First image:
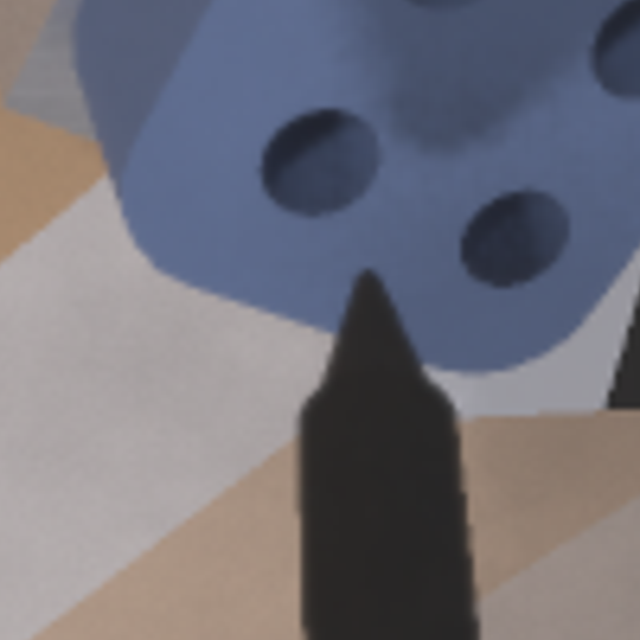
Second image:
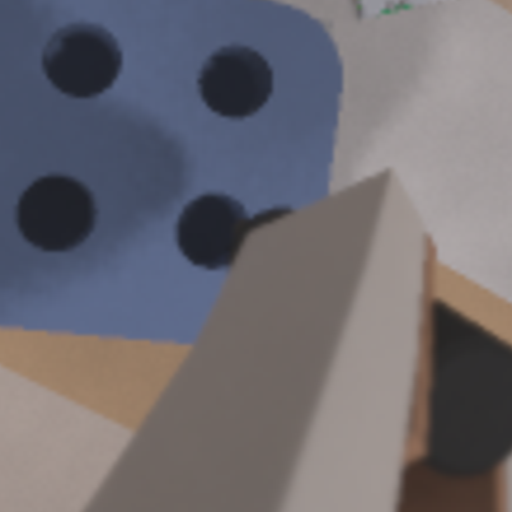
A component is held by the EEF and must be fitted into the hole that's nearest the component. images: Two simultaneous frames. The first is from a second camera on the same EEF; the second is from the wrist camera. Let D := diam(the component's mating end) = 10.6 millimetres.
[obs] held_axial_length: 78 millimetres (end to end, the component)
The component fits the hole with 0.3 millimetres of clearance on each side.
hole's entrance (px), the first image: x=321, y=163
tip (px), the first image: x=367, y=279
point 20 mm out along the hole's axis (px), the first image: x=381, y=296
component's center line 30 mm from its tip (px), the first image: x=384, y=535
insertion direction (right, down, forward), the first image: [-0.29, -0.71, 0.64]
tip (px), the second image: x=239, y=227
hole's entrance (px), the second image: x=213, y=230
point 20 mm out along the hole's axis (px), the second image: x=233, y=234
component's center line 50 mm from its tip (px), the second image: x=366, y=325
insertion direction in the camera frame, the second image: [-0.30, 0.13, 0.94]
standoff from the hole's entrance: 15.3 mm
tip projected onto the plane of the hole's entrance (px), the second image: x=224, y=225
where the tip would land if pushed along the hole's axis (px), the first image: x=322, y=179

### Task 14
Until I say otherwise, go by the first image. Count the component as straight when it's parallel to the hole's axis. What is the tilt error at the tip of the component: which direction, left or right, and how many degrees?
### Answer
Right, 13.1°

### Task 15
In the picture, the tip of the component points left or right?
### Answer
right

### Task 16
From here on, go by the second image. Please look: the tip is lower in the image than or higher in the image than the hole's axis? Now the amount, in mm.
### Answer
higher, 0.8 mm

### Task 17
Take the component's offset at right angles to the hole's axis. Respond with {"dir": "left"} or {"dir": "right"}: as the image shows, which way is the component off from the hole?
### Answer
{"dir": "right"}

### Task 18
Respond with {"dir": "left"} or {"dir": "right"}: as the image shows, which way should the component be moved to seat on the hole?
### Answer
{"dir": "left"}
